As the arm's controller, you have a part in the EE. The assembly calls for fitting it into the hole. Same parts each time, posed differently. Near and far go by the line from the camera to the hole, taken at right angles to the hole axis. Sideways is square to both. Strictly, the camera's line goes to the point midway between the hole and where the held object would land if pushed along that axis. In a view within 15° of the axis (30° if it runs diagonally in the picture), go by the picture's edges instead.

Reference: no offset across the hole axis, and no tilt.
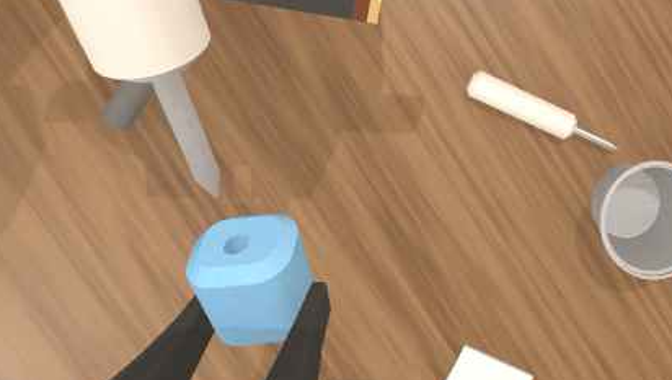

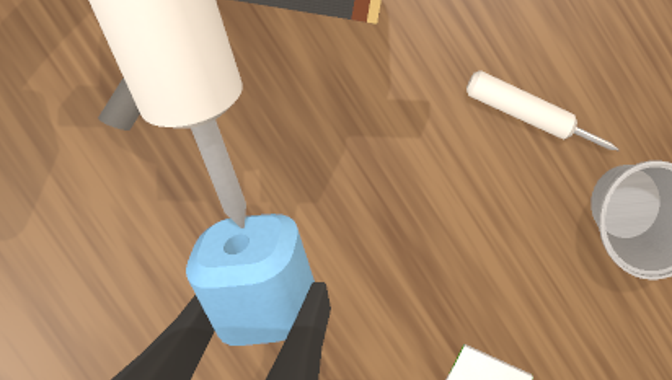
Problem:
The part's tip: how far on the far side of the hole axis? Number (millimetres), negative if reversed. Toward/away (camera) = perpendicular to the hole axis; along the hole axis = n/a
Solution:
2.3
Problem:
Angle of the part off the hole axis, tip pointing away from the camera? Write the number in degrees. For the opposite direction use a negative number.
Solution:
-1.5
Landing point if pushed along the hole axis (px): (243, 228)

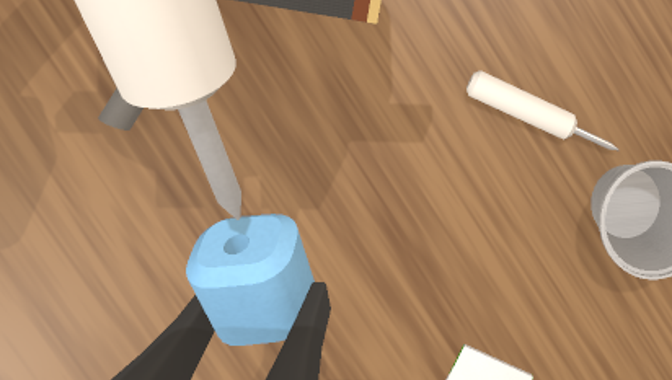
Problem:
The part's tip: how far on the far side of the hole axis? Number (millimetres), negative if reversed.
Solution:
-2.9
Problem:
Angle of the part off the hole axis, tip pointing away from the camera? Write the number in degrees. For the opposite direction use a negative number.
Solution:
0.0
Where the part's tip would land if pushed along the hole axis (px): (252, 253)

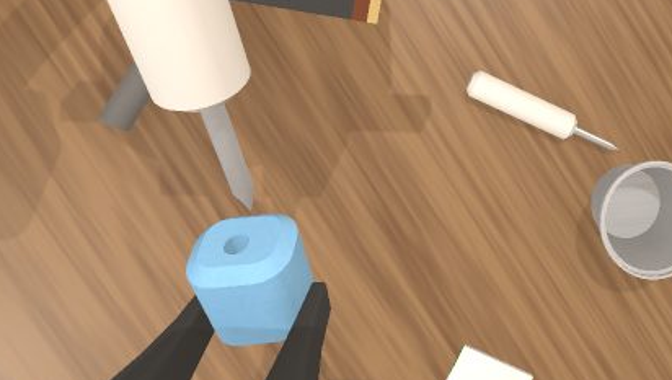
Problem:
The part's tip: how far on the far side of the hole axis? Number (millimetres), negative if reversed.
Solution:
4.7
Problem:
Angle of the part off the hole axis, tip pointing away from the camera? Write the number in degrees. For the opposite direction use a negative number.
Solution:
0.0
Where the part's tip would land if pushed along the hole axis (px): (251, 211)

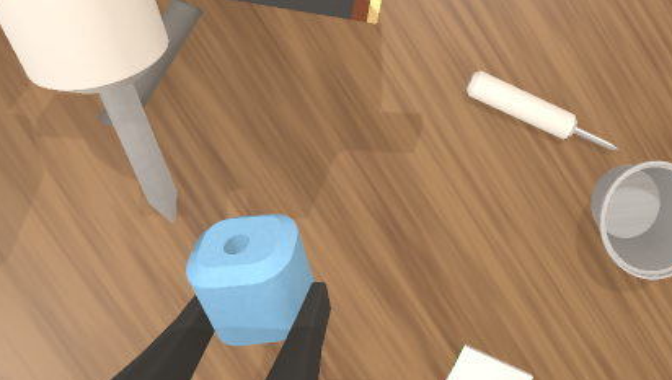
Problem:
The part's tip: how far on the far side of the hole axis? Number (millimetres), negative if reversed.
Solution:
-4.9
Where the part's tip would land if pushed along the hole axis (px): (208, 289)

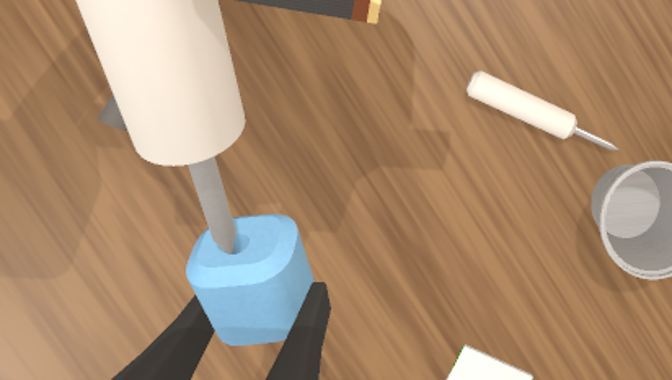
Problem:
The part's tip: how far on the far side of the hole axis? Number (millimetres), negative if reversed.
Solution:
-1.1
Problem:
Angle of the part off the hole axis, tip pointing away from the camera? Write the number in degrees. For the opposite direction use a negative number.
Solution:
4.4
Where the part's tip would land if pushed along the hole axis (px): (230, 253)

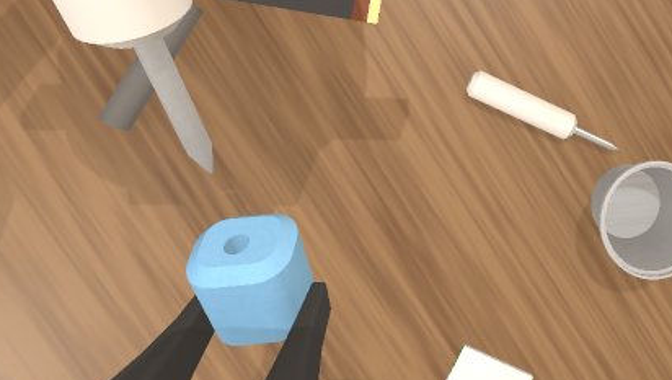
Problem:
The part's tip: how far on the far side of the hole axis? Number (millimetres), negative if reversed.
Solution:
0.8
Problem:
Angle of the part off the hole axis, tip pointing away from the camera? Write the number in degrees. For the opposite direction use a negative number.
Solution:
-1.7
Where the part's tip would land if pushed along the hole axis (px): (238, 238)
